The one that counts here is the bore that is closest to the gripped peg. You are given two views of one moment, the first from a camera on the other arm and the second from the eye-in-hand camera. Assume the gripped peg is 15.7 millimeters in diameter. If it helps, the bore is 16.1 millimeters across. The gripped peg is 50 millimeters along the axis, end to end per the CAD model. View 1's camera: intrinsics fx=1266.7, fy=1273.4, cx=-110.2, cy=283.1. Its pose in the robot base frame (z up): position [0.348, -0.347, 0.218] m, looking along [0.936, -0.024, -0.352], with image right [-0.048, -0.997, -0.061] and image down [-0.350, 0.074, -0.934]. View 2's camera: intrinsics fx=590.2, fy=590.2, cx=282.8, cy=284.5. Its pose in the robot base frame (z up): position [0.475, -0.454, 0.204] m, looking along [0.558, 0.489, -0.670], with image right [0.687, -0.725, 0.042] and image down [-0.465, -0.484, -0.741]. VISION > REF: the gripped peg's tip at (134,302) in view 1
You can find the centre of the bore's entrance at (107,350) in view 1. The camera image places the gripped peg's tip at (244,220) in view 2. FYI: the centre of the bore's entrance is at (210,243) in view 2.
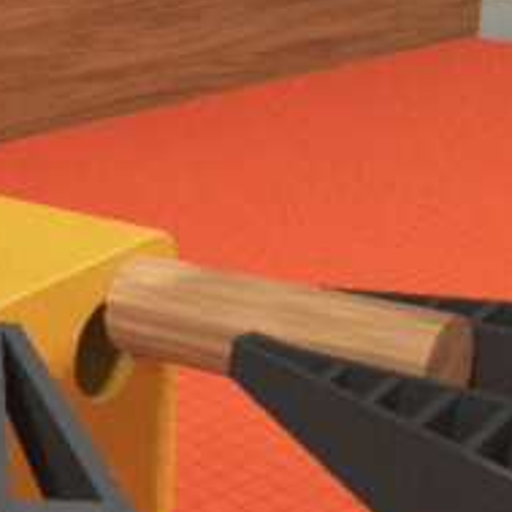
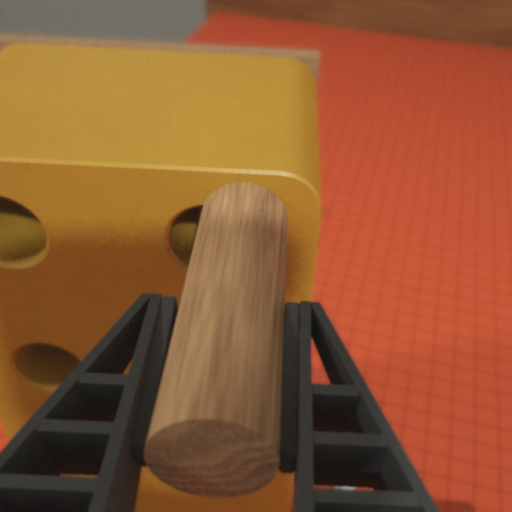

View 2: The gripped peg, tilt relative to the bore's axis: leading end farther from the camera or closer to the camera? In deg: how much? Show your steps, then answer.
Leading end at (244,220)
50 mm back along its center line: (212,459)
If it were straight, that would be at (213,468)
The difference has a component of 8.9 px closer to the camera
At about 4.57 px/mm, that's 8.9 / 4.57 = 1.9 mm
Its tail end leans asin(1.9 / 50) = 2° that way, so its leading end points farther from the camera
Final answer: farther, 2 degrees

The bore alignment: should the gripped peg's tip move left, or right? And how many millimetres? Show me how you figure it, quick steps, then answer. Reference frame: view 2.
Leading end at (244,220), bore at (210,243)
Gap along the axis ≈ 0.5 mm
Pushed straight in, it lands at (244,218)
Its miss has a component of 30.0 px right
Scale that way ≈ 5.42 px/mm
Offset = 30.0 / 5.42 = 5.5 mm
Final answer: left, 5.5 mm

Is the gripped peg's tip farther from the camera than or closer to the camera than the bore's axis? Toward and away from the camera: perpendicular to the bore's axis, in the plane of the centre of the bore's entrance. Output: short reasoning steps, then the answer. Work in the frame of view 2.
View 2: leading end at (244,220), bore at (210,243)
View 1: leading end at (134,302), bore at (107,350)
Let g be the gap along the axis, d the offset away from view 2's camera, and s the offset to the right in view 2
s ≈ 5.5 mm
In view 2 it looks -5.3 mm out along the axis: 0.63 g + 0.78 d - 0.03 s = -5.3
In view 1 it looks -8.5 mm across the axis (down is positive): 0.94 d - 0.35 s = -8.5
Solving: g = 0.5 mm, d = -7.0 mm
Final answer: closer
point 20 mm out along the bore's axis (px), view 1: (217,383)
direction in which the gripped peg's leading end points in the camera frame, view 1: [-0.70, -0.17, 0.69]
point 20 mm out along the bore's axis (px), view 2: (196,318)
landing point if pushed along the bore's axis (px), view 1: (131,302)
